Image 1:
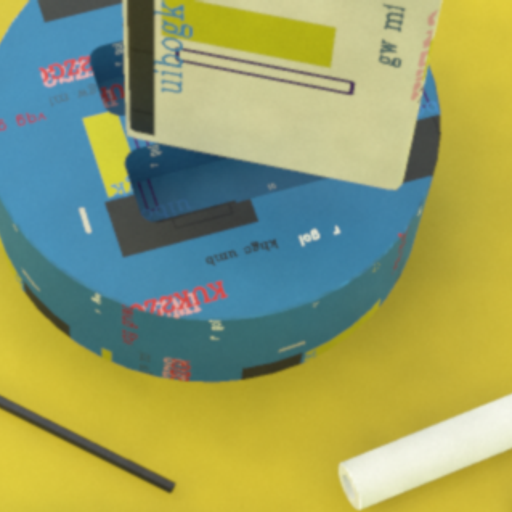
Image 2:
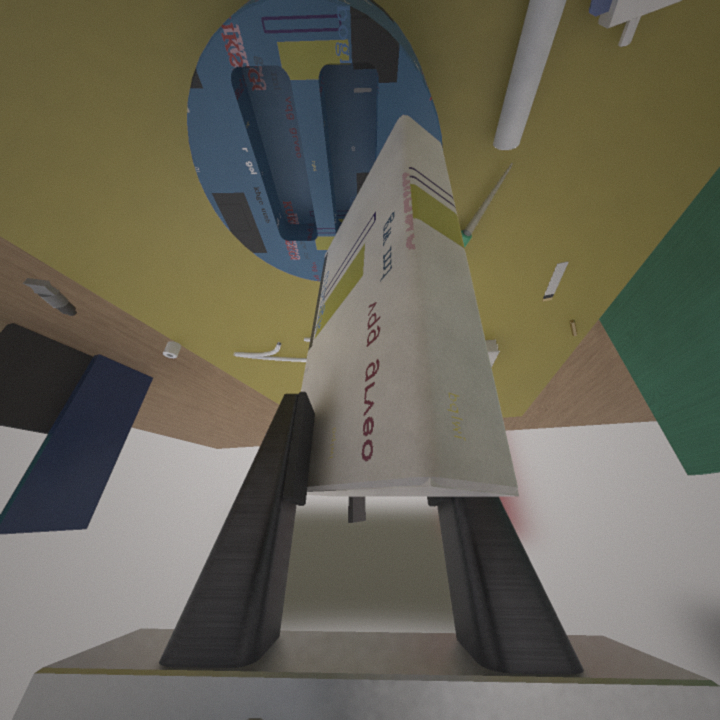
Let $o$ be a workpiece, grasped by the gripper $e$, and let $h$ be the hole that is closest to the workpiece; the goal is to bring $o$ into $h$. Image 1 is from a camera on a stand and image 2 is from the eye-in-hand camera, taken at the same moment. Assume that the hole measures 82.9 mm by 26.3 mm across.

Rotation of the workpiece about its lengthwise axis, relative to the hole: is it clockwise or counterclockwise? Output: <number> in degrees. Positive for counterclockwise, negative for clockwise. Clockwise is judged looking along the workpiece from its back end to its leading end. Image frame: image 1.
-31
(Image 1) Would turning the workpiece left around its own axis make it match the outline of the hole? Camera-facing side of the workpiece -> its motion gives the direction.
No
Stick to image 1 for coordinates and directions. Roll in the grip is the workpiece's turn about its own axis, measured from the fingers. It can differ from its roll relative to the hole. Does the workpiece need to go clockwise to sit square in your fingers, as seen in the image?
No
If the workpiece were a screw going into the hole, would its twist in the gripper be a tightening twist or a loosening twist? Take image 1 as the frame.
It would be a tightening twist of 31 degrees.
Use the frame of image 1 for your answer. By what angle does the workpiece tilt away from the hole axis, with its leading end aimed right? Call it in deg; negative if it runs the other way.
+1
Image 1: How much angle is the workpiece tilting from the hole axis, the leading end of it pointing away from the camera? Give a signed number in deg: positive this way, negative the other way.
-2
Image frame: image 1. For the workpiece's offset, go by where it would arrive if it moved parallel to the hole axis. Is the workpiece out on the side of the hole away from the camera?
No
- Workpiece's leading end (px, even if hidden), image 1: x=269, y=134
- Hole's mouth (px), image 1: x=264, y=154
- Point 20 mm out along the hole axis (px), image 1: x=269, y=118
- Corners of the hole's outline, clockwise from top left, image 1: x=119, y=152, x=380, y=85, x=409, y=156, x=145, y=226
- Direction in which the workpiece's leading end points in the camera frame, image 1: [0.02, 0.44, 0.90]
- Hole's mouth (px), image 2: x=352, y=173
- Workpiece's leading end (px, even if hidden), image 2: x=372, y=211
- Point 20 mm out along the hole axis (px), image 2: x=351, y=193
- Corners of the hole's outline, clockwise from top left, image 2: x=316, y=64, x=379, y=62, x=374, y=239, x=336, y=240
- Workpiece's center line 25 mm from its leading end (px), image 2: x=370, y=243
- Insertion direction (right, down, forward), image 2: [0.00, -0.87, 0.49]
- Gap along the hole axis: 30 mm
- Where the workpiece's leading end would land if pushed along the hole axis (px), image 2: x=371, y=181
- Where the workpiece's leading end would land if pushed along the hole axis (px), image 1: x=262, y=187
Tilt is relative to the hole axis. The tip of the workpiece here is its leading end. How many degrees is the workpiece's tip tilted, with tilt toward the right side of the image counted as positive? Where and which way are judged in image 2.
3°
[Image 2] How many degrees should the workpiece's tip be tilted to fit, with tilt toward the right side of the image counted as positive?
-3°
